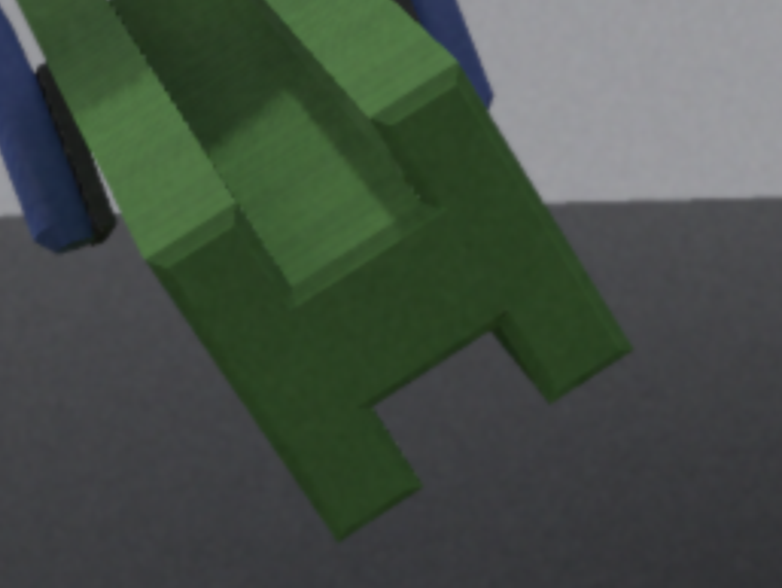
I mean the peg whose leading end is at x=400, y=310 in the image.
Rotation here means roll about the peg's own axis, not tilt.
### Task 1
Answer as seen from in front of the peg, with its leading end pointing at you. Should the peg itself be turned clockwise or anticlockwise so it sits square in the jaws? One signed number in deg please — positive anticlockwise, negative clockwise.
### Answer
-20
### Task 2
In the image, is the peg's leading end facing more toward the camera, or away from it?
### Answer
Toward
